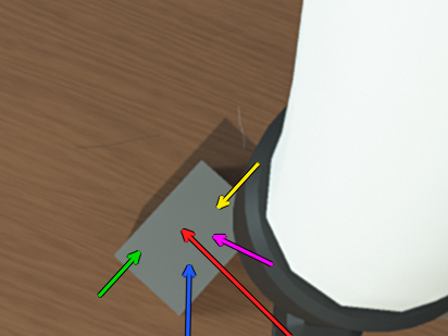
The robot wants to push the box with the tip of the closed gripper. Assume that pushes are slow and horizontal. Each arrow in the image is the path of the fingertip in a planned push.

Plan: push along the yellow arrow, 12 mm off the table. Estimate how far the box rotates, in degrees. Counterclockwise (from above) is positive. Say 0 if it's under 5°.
0
